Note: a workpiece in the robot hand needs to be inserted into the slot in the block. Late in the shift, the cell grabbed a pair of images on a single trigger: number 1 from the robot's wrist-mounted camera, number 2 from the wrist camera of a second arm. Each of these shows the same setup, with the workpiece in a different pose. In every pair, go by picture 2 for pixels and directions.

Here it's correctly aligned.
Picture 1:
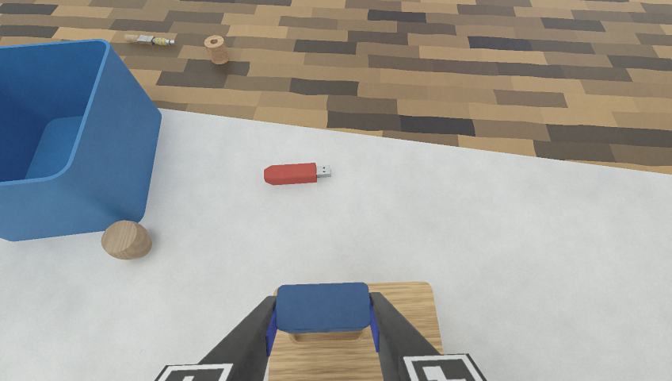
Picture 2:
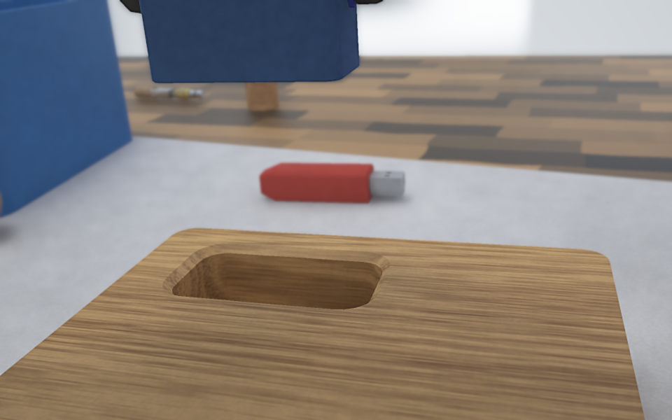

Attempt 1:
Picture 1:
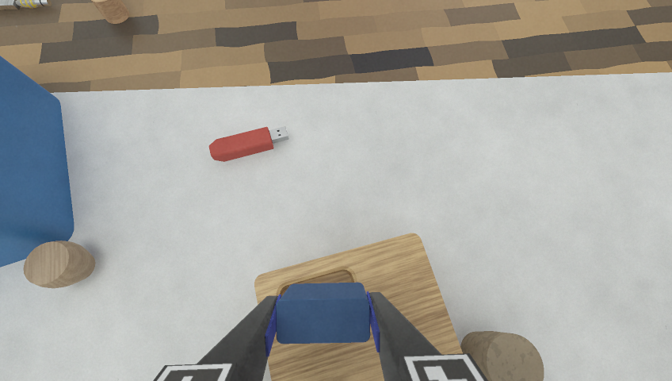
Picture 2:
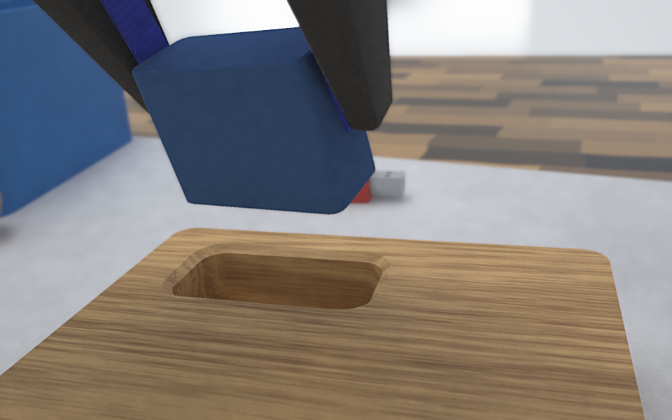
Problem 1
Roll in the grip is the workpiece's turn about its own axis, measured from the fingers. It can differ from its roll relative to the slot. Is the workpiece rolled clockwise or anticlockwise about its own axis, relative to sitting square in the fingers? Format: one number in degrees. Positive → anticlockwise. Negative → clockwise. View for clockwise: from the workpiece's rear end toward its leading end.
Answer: 0
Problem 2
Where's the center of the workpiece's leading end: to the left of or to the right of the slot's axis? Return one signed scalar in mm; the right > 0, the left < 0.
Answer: +2.0
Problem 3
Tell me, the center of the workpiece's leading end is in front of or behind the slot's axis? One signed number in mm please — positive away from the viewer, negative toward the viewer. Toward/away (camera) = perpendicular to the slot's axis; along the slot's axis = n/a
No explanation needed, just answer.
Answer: -3.2
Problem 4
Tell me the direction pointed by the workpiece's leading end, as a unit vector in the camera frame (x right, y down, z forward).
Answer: [0.24, 0.82, 0.51]

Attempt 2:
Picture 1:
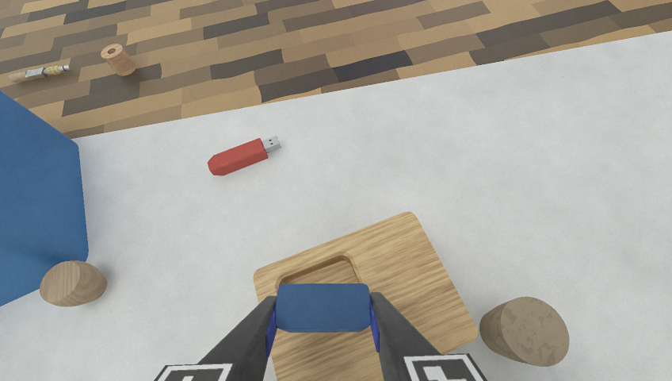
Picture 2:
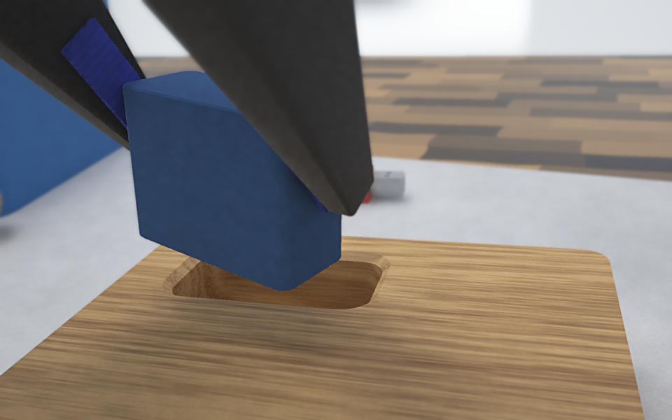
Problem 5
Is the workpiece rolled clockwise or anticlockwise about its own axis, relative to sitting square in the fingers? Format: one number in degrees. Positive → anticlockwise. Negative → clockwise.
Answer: -2
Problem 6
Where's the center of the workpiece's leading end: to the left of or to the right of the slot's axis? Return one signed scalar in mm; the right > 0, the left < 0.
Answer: -6.9
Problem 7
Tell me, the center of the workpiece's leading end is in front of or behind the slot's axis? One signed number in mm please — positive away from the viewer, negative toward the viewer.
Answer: -14.1
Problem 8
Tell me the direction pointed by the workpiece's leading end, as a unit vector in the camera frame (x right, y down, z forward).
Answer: [-0.01, 0.92, 0.39]
